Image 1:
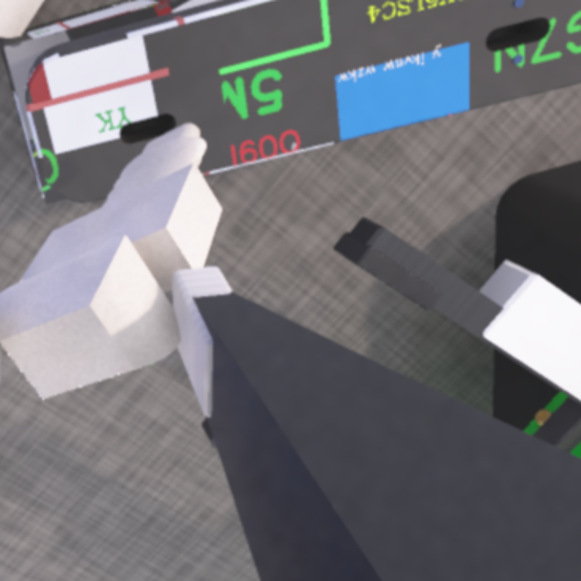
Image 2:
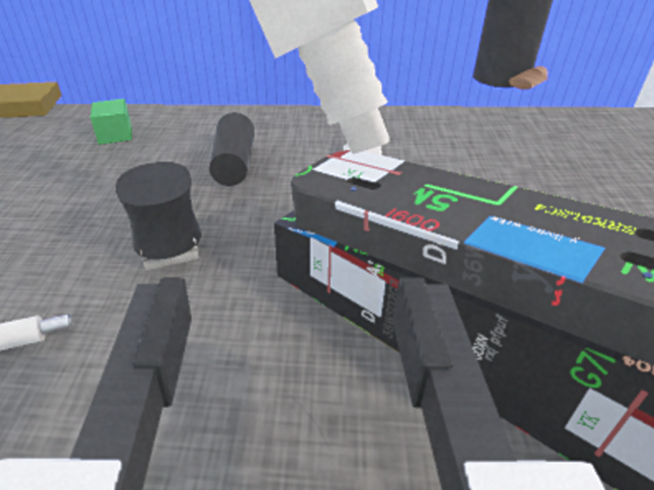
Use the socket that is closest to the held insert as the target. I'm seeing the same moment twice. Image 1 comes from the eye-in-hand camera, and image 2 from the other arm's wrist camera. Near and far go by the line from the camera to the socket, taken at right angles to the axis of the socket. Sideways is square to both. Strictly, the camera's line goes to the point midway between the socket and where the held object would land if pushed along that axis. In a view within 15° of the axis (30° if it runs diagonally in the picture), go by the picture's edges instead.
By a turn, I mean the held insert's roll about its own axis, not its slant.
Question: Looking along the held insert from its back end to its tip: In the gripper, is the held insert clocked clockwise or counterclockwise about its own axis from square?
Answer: counterclockwise
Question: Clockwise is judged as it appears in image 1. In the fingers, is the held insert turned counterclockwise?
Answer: yes
